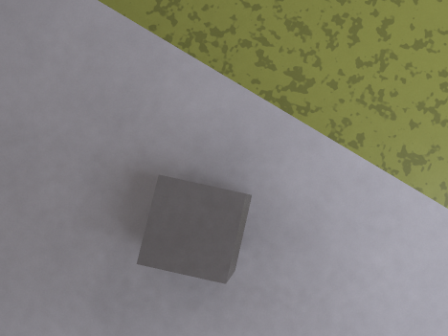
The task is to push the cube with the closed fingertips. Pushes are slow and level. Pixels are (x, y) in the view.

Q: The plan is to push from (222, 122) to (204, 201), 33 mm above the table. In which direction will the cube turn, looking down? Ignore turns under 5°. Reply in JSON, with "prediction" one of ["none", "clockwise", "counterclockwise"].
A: {"prediction": "none"}
